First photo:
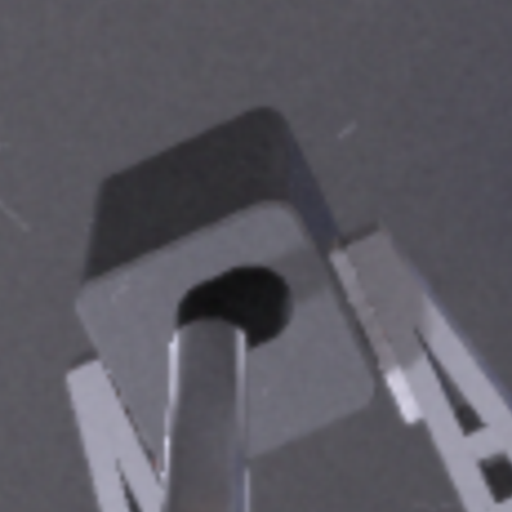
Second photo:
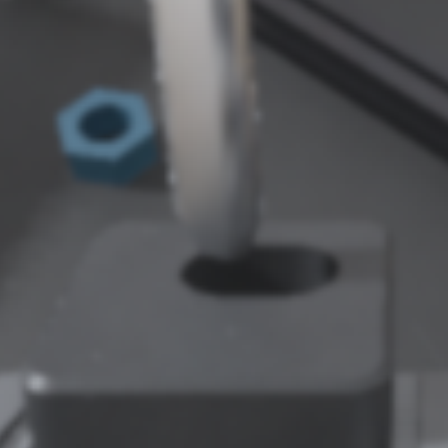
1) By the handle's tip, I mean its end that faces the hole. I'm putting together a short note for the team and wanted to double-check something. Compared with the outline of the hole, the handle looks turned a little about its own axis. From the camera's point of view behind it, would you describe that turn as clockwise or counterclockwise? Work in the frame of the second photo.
Clockwise
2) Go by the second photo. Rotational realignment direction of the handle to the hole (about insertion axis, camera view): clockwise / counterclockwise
counterclockwise
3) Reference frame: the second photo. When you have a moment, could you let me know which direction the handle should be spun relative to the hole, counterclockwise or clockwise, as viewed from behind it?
Counterclockwise
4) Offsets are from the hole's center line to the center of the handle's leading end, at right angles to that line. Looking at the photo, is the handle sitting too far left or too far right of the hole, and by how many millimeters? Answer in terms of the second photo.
Too far left, 3.2 mm
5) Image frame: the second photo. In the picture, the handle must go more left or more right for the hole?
More right
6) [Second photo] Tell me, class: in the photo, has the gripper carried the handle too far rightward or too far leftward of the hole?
It has carried it too far leftward.
